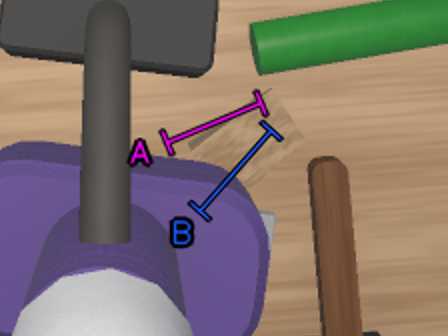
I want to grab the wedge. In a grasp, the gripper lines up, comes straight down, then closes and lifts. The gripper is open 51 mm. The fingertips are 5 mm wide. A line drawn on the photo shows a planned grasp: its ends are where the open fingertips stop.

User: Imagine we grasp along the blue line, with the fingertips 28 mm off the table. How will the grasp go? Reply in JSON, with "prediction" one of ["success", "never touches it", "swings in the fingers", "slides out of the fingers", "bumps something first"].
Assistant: {"prediction": "never touches it"}
